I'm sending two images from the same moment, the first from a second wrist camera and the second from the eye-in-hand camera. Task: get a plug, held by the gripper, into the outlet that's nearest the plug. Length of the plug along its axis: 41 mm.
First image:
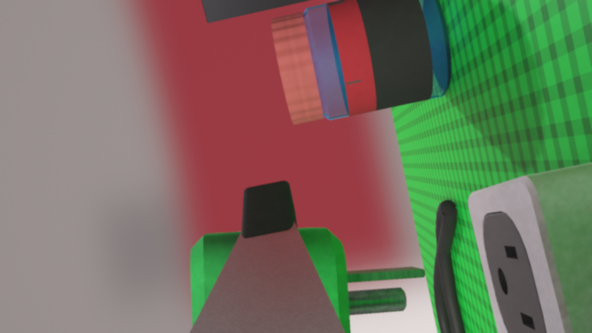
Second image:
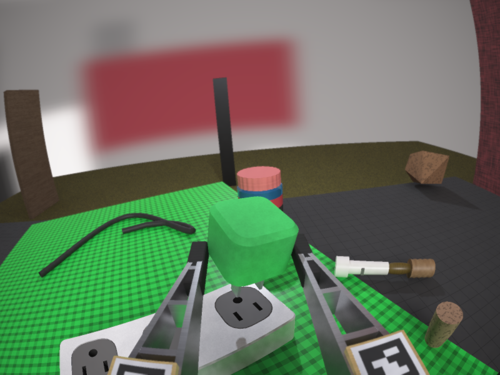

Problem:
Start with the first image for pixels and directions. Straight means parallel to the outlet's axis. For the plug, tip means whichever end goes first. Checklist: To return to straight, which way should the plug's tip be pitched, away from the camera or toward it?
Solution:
The tip should be pitched 13.0° toward the camera.

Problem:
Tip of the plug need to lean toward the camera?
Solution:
Yes

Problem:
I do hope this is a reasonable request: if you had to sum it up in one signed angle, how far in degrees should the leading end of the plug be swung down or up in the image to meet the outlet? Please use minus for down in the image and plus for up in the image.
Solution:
+5.8°

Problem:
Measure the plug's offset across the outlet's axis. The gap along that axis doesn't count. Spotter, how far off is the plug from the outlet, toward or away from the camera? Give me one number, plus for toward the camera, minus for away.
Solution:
+2 mm
